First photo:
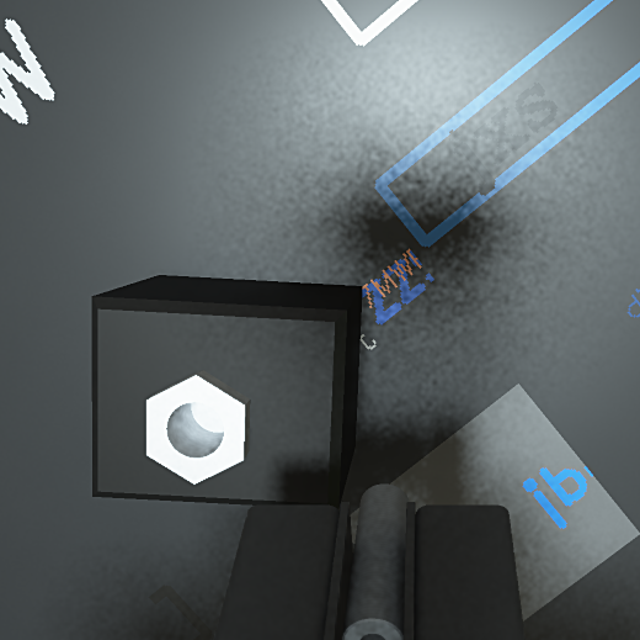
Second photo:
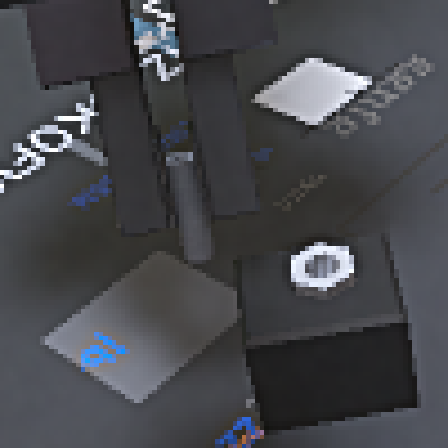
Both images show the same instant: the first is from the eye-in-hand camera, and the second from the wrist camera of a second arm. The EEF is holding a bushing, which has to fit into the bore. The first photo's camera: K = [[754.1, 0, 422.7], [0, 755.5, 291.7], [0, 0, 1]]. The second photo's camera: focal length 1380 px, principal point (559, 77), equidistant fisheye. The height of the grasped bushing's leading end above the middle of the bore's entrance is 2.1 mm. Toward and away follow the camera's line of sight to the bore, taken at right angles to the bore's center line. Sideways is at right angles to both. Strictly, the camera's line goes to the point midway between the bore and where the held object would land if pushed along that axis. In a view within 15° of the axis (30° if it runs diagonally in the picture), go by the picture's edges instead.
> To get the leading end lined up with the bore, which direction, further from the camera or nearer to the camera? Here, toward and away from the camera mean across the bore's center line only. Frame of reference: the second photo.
Nearer
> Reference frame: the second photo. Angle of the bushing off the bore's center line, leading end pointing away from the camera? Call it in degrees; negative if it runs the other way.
-14
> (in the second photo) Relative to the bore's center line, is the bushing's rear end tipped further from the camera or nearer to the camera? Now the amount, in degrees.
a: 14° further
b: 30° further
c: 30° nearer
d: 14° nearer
a
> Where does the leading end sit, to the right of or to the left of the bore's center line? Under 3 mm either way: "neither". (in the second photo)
Left
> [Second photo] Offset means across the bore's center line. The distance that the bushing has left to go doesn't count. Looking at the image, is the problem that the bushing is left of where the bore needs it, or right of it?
It's left of it.
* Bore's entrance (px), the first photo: (195, 430)
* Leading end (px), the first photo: (384, 504)
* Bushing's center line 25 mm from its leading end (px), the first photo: (374, 634)
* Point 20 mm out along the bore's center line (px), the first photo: (148, 479)
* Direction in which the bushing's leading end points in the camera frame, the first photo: [0.01, -0.37, 0.93]
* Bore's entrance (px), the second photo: (321, 265)
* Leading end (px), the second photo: (199, 254)
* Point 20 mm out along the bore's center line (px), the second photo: (311, 202)
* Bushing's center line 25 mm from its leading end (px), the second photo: (180, 163)
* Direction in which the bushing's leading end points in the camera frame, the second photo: [0.09, 0.93, 0.35]
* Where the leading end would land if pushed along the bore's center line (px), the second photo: (201, 261)
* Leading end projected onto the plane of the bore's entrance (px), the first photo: (385, 499)
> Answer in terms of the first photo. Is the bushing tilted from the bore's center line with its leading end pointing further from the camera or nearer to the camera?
Nearer
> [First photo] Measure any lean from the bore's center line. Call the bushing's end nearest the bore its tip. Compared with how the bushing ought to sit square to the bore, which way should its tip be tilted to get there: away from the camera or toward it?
Away from the camera
